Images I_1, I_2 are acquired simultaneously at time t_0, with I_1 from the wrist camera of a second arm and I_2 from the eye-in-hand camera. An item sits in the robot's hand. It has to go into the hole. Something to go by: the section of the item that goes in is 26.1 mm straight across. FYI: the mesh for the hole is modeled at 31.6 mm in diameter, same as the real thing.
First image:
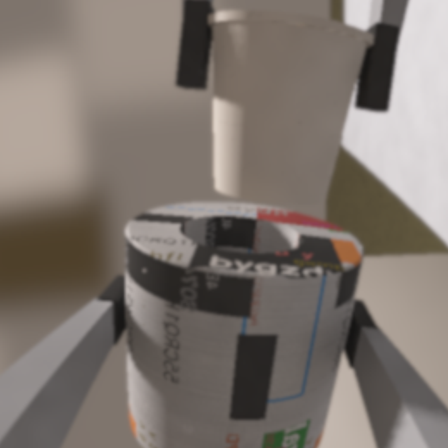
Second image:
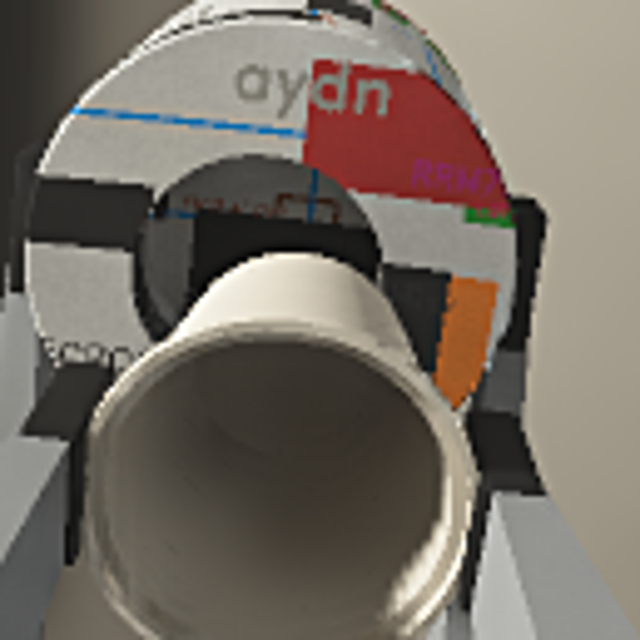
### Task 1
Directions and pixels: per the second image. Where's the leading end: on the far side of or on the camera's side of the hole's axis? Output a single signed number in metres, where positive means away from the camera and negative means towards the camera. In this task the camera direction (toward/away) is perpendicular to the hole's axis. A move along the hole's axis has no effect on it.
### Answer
0.0050

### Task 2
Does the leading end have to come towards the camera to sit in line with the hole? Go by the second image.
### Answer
Yes

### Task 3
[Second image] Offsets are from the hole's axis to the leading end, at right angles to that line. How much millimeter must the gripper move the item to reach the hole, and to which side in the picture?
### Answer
6.1 mm to the left

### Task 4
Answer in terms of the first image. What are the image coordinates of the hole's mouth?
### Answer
(241, 231)

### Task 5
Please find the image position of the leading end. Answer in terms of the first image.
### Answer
(270, 191)

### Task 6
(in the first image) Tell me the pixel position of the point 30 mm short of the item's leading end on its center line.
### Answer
(285, 65)

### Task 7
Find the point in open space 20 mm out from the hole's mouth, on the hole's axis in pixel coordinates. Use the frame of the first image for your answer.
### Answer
(249, 154)

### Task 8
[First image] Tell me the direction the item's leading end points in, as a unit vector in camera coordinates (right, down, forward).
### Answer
[-0.11, 0.87, 0.48]

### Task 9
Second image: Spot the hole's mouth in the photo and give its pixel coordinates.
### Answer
(256, 279)

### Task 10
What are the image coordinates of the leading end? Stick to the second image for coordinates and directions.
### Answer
(294, 360)

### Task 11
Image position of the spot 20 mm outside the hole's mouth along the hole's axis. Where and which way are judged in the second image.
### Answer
(244, 333)

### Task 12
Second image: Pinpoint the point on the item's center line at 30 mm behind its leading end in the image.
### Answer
(281, 470)

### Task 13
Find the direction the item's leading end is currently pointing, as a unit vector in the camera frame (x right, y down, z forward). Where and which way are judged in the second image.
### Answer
[0.01, -0.46, 0.89]

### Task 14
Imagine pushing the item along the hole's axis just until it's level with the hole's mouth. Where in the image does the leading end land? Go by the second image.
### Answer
(298, 325)

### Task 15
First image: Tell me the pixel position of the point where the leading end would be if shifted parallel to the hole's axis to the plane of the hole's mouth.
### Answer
(264, 240)

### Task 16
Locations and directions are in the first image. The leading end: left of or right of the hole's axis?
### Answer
Right

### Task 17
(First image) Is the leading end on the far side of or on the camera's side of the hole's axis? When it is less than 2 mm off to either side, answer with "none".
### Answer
Camera's side

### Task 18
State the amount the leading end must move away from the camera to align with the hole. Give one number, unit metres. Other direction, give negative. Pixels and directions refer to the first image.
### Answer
0.0053
